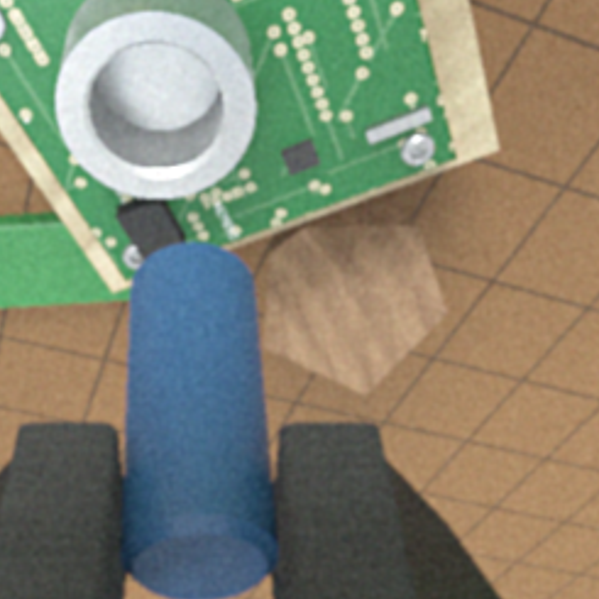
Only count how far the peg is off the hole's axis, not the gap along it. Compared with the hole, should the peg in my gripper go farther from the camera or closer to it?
It should go closer to the camera.
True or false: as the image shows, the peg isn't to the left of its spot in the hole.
True
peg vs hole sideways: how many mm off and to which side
5 mm, right
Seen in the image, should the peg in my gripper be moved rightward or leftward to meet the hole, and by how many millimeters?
Leftward, 5 mm
